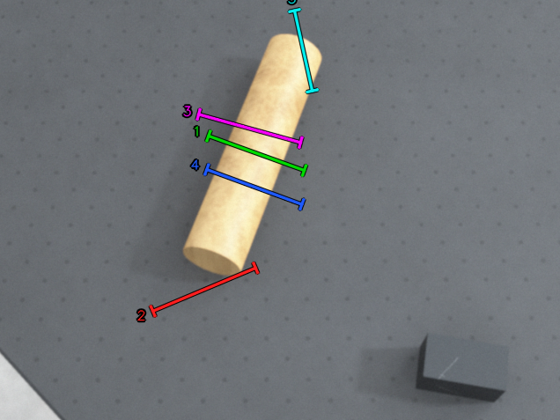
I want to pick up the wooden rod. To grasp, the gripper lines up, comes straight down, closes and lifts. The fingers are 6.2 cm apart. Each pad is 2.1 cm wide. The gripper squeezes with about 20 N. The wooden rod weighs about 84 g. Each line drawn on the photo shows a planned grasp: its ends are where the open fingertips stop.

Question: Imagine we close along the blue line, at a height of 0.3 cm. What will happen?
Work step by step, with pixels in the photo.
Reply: Open fingertips: (206, 169) and (301, 204)
Way in: clear.
The fingers overlap it by 3.2 cm from their tips.
Width at the pads: 3.5 cm
Once gripped, the pads press on it head-on.
Weight: about 84 g
Center of mass: (255, 150), 1.6 cm horizontally from the middle of where it's gripped
The pads can hold that.
Answer: It's held firmly, and lifts cleanly.
